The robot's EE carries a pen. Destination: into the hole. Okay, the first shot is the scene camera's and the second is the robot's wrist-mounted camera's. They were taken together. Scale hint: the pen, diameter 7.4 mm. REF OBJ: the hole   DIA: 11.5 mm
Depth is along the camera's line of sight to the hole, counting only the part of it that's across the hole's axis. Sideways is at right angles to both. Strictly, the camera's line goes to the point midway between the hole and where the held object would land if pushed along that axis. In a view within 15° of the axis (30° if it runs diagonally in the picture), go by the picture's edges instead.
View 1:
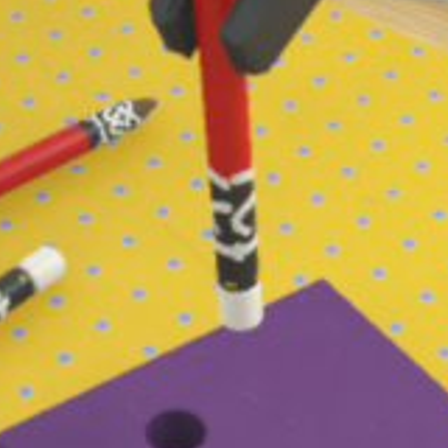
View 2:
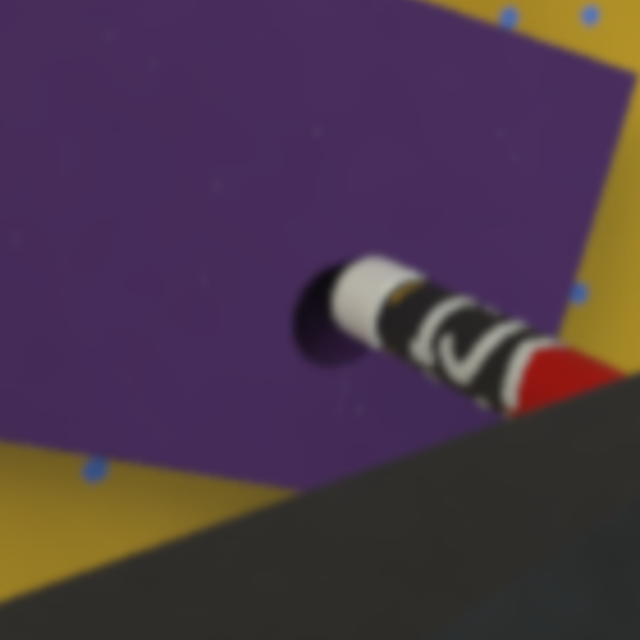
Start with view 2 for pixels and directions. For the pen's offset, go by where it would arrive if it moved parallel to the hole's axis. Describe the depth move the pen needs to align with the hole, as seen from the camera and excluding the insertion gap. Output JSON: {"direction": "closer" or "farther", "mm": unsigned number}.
{"direction": "farther", "mm": 12}

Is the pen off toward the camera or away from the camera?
toward the camera

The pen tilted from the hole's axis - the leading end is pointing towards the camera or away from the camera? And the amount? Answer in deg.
towards, 4°

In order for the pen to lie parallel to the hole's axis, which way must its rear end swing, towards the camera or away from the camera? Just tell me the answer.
towards
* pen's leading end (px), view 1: x=241, y=319
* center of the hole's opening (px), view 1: x=175, y=430
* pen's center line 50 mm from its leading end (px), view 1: x=224, y=89
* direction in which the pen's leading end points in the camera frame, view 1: [0.04, 0.66, 0.75]
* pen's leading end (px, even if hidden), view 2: x=364, y=293
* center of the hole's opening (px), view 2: x=343, y=315
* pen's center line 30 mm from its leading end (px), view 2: x=519, y=372
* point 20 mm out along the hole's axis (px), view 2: x=419, y=351
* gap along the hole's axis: 26 mm
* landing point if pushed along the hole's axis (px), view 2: x=269, y=251
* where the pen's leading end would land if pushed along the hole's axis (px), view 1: x=238, y=421

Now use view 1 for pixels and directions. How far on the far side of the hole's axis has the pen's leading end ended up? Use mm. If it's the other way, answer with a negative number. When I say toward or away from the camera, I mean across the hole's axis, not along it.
3
